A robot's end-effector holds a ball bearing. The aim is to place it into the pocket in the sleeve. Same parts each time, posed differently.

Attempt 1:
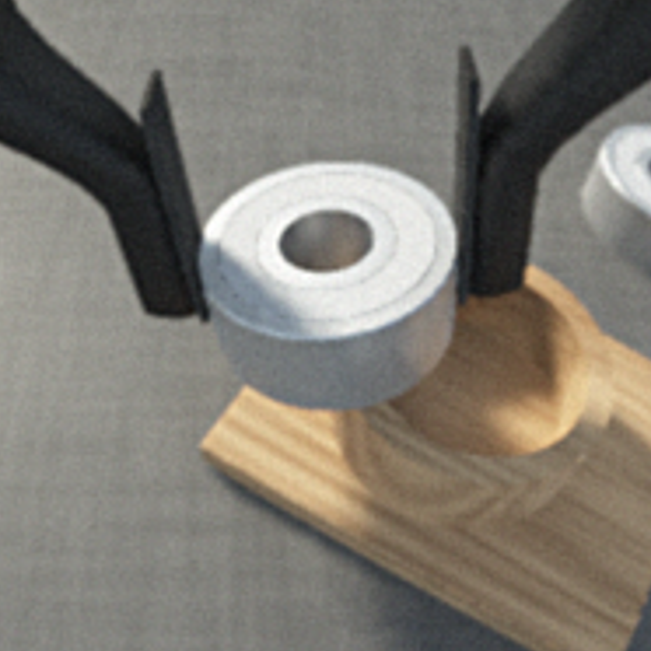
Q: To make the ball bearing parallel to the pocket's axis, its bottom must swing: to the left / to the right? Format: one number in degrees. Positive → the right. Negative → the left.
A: -11

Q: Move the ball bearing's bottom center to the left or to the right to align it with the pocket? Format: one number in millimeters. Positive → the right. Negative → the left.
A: 19.3

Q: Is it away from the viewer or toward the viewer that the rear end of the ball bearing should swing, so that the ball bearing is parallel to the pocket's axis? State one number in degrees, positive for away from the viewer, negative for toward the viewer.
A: -2
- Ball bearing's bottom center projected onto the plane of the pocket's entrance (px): (332, 334)

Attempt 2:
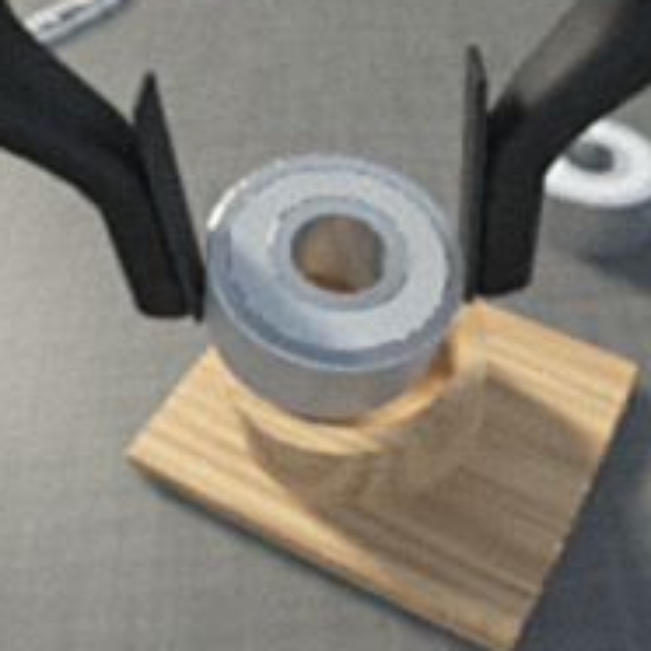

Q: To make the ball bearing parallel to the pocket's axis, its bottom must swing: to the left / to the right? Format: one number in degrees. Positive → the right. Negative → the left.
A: 12

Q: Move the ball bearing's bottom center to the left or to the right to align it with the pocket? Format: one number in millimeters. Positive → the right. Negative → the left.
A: 3.5

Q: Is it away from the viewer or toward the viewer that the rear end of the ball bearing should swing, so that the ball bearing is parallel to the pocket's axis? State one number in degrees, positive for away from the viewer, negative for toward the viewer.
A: 13
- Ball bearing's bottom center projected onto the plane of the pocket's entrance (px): (330, 365)

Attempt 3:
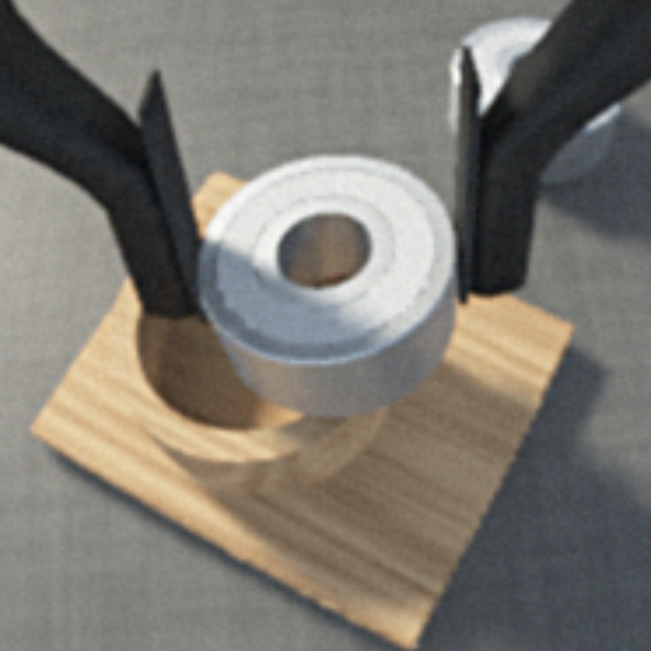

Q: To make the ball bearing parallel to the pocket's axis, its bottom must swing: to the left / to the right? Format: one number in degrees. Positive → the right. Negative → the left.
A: -2

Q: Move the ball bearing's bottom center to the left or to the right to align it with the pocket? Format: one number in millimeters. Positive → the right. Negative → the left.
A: -11.4

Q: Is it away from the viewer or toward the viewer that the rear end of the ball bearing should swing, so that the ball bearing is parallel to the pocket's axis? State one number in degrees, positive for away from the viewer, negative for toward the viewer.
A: -5
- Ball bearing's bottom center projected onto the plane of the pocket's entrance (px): (339, 316)

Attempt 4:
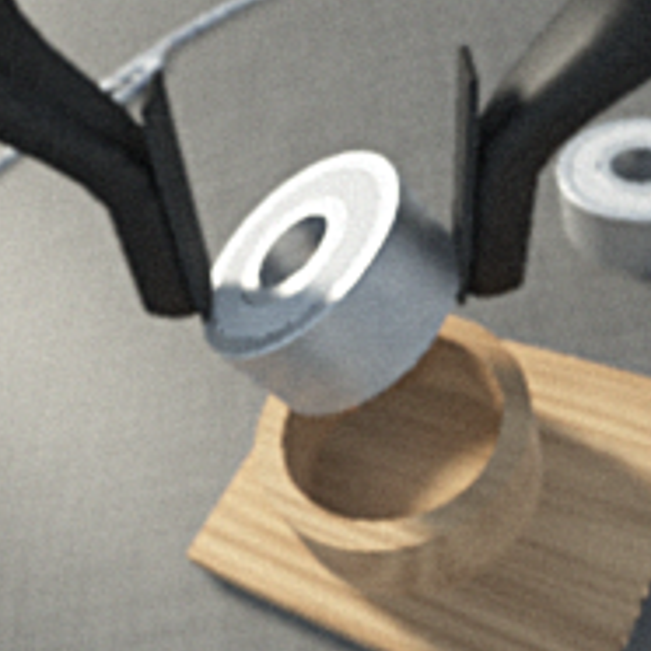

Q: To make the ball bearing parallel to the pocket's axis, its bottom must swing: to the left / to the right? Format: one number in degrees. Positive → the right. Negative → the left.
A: -19

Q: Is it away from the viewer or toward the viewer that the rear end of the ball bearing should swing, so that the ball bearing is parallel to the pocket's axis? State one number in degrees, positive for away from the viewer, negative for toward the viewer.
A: -8
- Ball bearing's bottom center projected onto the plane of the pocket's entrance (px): (387, 377)
